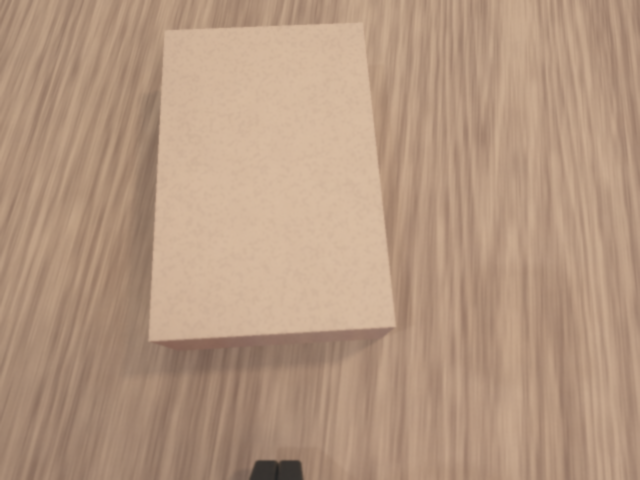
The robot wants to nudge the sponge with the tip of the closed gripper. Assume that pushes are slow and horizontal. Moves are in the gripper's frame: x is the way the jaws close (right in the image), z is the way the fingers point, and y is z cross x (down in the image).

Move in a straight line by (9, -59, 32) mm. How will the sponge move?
It slides, and turns counterclockwise by about 5° (seen from above).

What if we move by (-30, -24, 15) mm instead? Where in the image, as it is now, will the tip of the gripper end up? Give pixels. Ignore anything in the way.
(184, 370)
